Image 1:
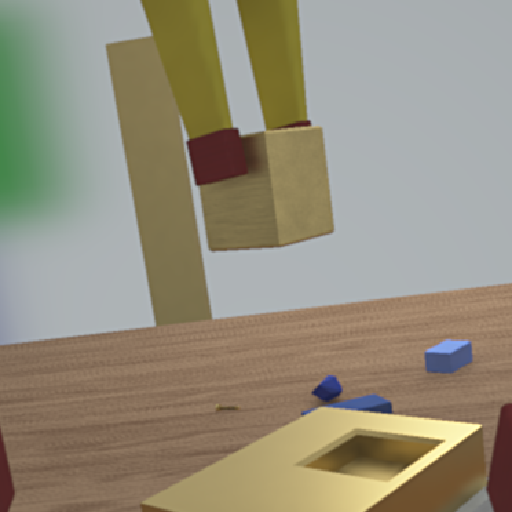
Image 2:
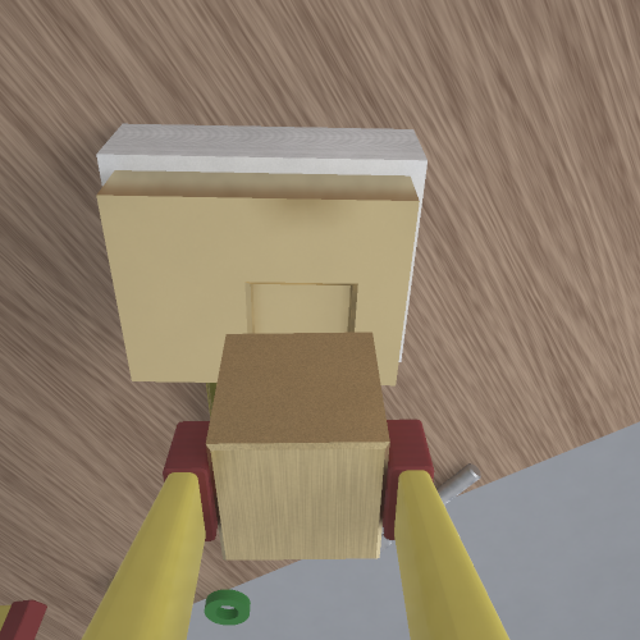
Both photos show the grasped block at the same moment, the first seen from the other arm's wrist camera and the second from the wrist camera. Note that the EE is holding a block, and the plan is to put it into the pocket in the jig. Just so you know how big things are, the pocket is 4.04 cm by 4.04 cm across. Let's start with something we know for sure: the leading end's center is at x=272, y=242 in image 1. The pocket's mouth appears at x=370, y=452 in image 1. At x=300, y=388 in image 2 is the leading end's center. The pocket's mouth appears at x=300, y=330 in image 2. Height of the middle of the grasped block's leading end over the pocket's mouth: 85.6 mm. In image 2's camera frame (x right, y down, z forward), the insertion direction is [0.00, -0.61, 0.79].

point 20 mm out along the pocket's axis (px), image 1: x=364, y=405
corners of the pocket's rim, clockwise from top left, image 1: x=299, y=464, x=356, y=430, x=440, y=441, x=385, y=479
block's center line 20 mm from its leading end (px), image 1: x=265, y=192
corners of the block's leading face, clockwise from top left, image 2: x=230, y=335, x=368, y=333, x=362, y=436, x=241, y=437
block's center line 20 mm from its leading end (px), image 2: x=300, y=438
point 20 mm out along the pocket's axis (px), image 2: x=300, y=358
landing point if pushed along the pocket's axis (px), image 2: x=303, y=249
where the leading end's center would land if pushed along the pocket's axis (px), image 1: x=300, y=441
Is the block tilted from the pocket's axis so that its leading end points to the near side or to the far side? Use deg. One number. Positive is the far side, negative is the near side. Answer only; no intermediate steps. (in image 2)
0
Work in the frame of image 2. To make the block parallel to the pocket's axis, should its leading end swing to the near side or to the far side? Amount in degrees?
0 degrees
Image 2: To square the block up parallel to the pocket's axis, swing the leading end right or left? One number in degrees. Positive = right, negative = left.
0
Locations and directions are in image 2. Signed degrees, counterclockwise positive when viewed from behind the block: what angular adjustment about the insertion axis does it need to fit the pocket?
-2
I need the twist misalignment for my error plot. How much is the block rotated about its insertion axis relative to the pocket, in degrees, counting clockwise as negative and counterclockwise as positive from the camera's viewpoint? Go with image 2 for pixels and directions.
2°
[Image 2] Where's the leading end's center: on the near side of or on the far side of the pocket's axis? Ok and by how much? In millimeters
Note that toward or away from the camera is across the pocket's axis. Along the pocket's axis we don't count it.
near side, 36.1 mm
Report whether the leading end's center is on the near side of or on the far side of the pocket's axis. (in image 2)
near side
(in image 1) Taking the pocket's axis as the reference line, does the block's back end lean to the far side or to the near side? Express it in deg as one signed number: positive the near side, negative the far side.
0
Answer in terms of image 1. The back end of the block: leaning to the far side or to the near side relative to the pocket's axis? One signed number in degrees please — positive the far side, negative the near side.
0
